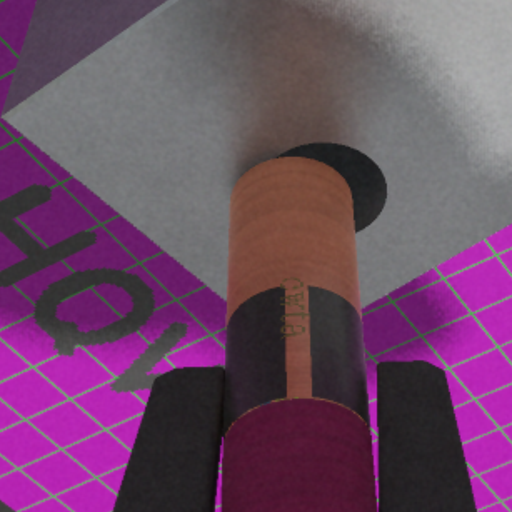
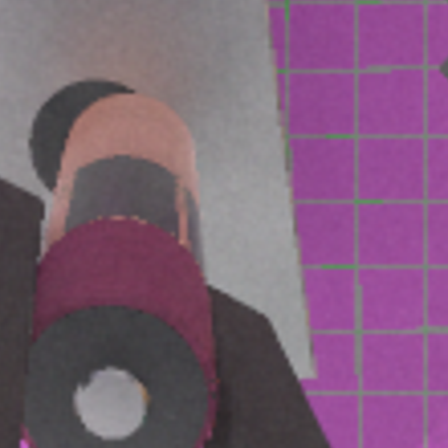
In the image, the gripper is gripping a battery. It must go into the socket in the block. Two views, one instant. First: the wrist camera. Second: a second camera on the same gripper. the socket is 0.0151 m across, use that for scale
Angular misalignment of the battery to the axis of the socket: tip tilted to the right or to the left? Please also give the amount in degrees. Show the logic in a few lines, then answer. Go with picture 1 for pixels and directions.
Tip at (291, 202)
30 mm back along its center line: (296, 398)
If it were straight, that would be at (286, 399)
The difference has a component of 10.6 px to the right
At about 10.1 px/mm, that's 10.6 / 10.1 = 1.0 mm
Its tail end leans asin(1.0 / 30) = 2° that way, so its tip points to the left
So: 2 degrees left
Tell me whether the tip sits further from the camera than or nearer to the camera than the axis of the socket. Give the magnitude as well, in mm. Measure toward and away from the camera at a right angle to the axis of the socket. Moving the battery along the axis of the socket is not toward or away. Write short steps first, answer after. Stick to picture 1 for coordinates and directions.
Picture 1: tip at (291, 202), socket at (322, 192)
Picture 2: tip at (130, 155), socket at (96, 145)
Let g be the gap along the axis, d the offset away from picture 1's camera, and s the offset to the right in picture 1
s ≈ -3.7 mm
In picture 1 it looks 1.1 mm out along the axis: 0.65 g + 0.76 d + 0.01 s = 1.1
In picture 2 it looks 0.8 mm out along the axis: 0.33 g - 0.84 d - 0.44 s = 0.8
Solving: g = 0.4 mm, d = 1.1 mm
So: 1.1 mm further
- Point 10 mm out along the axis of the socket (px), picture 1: (322, 251)
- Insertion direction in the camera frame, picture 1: [-0.08, -0.62, 0.78]
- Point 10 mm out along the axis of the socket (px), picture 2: (94, 177)
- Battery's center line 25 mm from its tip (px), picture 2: (123, 246)
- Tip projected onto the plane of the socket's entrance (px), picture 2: (130, 154)
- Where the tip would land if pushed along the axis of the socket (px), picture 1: (291, 199)
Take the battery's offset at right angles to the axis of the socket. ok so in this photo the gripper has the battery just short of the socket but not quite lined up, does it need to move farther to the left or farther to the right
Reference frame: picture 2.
farther to the left
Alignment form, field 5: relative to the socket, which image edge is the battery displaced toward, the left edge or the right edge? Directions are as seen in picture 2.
Right edge
